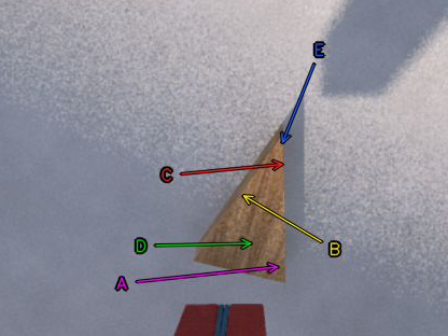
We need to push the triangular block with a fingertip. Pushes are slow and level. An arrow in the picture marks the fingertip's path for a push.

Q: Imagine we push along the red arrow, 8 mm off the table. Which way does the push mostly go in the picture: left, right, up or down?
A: right

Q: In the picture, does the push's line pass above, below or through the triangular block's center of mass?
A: Above it

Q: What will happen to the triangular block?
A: It slides, and turns clockwise by about 35° (seen from above).
